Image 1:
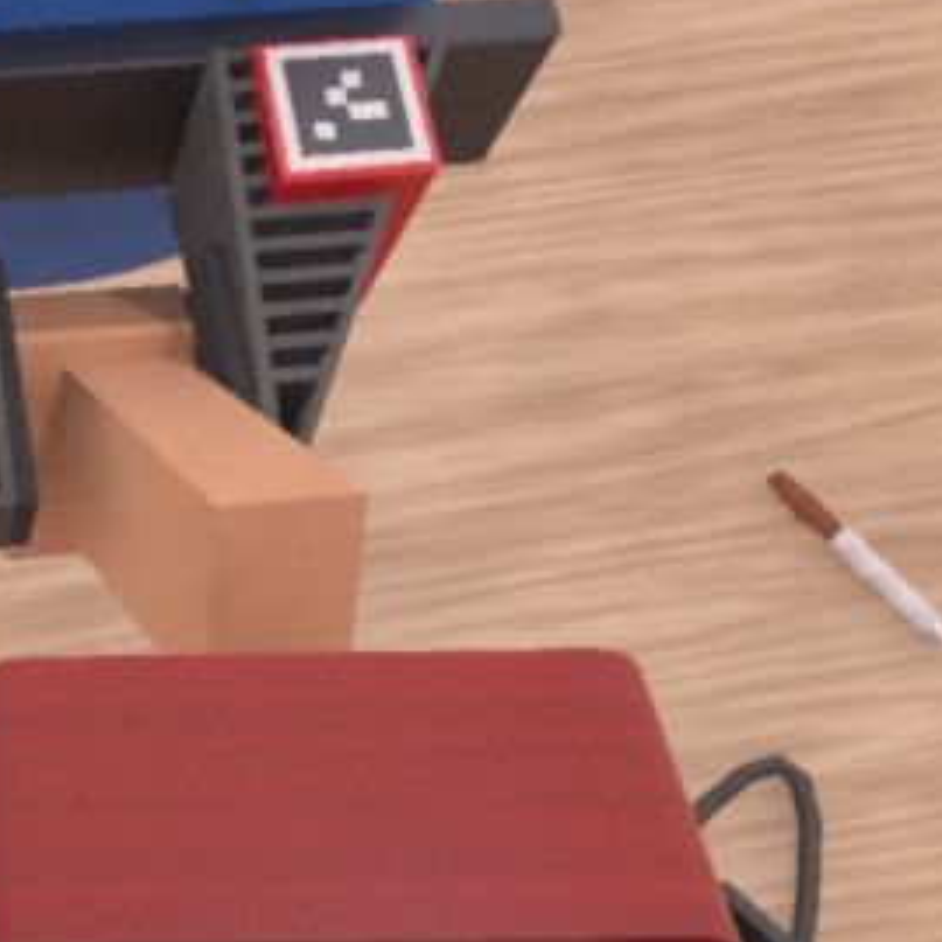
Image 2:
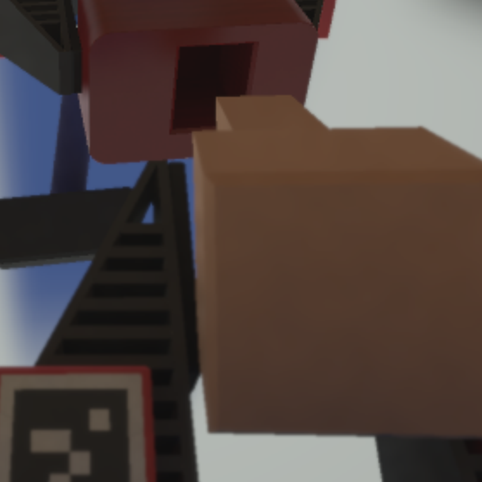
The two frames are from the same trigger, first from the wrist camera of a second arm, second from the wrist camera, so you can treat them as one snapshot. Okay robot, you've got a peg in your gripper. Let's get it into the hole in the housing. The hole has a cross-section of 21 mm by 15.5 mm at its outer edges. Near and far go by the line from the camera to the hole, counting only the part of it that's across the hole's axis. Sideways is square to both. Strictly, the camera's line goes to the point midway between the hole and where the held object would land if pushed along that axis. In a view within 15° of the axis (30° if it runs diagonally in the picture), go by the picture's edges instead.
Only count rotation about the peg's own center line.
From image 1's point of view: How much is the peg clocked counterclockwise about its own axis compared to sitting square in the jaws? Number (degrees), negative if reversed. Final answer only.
-2
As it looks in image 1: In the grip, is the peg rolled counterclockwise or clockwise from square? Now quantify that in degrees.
2 degrees clockwise
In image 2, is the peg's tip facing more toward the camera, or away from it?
Away
